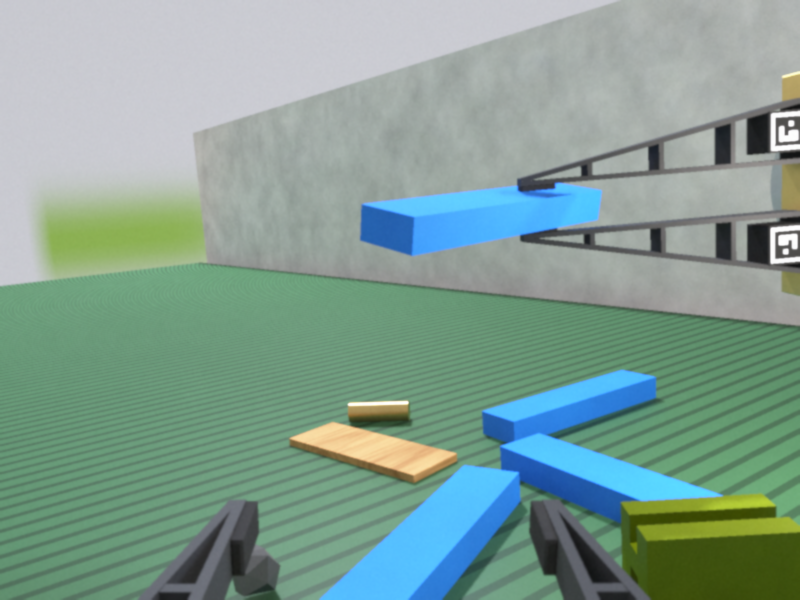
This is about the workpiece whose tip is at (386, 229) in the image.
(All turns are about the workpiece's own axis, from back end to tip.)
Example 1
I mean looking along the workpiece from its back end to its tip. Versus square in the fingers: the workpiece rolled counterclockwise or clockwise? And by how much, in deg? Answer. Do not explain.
11 degrees counterclockwise

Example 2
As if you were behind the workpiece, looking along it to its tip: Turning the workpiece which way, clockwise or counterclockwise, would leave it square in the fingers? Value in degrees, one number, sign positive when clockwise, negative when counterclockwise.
+11

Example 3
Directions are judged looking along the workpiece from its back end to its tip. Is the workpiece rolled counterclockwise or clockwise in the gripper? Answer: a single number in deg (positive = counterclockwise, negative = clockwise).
+11
